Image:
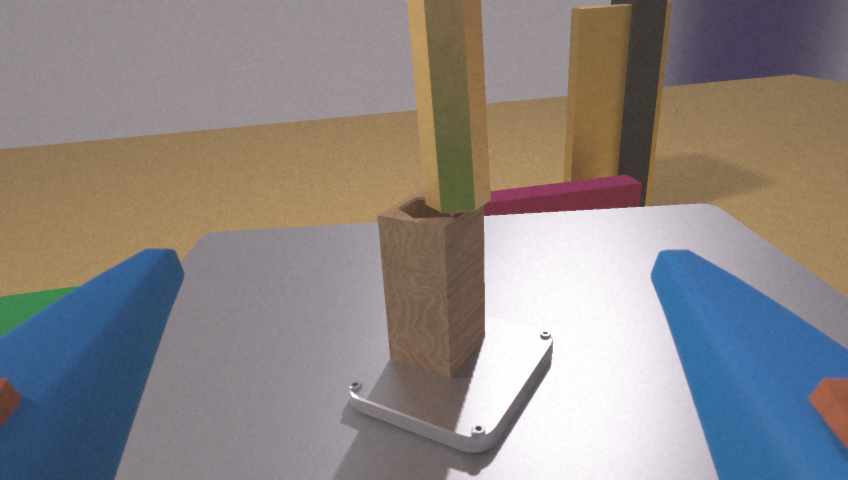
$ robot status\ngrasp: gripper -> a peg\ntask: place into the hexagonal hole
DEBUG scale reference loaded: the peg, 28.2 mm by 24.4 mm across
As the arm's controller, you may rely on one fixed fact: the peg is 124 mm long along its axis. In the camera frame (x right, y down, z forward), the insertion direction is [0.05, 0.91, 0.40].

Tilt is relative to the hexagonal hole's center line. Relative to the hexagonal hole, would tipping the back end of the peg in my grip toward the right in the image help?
Yes
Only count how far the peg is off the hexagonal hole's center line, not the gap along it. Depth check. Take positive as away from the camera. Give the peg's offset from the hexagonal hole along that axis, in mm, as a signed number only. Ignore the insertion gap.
-6.2
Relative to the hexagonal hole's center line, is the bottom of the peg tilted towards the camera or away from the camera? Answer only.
Towards
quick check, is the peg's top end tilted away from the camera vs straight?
yes
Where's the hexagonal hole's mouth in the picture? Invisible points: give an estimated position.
[431, 206]
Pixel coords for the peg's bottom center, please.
[458, 204]
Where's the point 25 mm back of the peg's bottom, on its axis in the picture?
[454, 147]
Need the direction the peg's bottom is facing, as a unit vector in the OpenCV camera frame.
[0.09, 0.93, 0.36]
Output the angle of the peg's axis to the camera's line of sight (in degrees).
72
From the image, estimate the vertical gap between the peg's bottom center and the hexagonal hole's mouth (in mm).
2.7
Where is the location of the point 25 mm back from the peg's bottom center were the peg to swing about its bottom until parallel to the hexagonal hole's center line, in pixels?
[456, 148]
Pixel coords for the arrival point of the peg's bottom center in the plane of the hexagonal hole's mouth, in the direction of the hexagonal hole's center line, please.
[458, 210]
